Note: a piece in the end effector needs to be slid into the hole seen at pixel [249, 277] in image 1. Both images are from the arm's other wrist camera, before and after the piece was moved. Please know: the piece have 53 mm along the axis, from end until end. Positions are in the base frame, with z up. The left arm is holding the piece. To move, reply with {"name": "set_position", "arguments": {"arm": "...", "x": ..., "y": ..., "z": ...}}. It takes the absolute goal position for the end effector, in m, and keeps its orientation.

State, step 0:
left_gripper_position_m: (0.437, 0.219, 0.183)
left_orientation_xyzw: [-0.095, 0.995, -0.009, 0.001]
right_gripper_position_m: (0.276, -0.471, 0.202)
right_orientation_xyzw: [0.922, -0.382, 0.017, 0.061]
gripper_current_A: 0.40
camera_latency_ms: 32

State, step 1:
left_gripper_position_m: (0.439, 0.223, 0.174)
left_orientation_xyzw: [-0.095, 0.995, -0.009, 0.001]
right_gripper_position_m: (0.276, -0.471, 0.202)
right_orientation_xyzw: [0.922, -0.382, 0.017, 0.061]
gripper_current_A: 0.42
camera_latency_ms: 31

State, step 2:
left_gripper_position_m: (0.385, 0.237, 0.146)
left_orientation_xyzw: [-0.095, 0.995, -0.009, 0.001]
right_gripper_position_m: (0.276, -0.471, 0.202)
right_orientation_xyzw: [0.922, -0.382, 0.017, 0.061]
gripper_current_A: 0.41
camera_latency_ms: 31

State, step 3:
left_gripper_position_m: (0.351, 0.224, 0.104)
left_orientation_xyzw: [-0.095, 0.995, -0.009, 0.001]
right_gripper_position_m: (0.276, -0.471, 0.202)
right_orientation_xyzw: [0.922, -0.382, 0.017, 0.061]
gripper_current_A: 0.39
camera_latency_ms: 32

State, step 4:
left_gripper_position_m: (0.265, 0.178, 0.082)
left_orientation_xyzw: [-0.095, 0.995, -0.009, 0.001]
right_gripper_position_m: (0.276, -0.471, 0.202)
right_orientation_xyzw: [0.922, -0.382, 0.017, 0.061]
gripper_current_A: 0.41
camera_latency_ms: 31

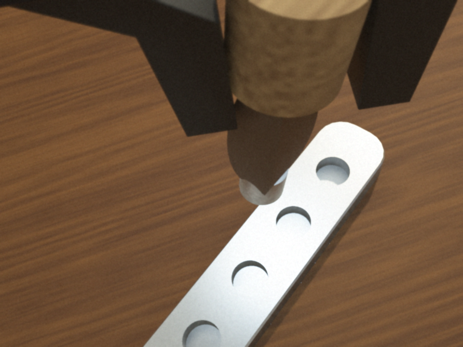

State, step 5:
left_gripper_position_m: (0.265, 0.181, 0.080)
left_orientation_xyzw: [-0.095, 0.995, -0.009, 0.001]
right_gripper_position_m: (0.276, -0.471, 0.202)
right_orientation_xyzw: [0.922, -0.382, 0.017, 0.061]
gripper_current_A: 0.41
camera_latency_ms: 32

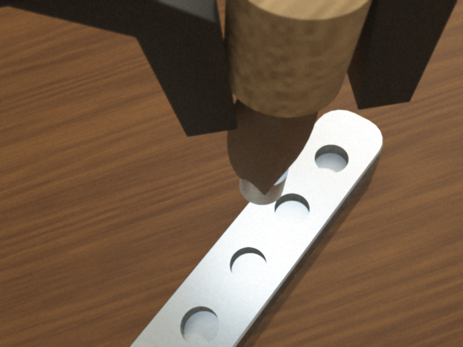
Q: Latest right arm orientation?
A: [0.922, -0.382, 0.017, 0.061]

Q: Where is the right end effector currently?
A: (0.276, -0.471, 0.202)
